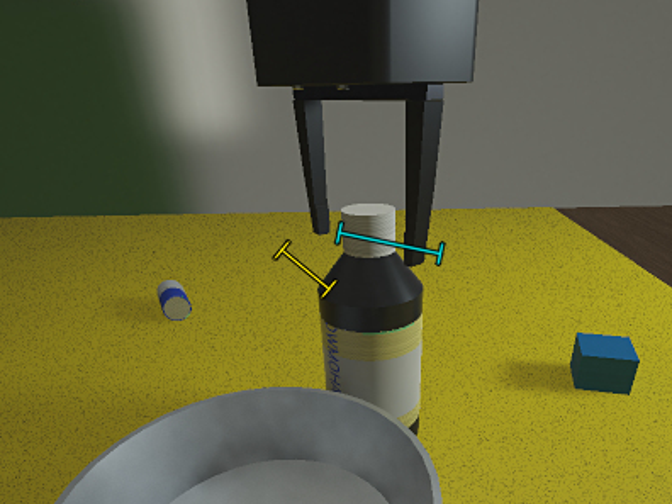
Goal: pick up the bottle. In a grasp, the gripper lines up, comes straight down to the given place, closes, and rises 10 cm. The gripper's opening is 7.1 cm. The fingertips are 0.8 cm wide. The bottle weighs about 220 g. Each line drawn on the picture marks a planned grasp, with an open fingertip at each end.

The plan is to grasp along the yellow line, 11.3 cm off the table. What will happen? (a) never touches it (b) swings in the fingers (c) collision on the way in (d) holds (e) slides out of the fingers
a
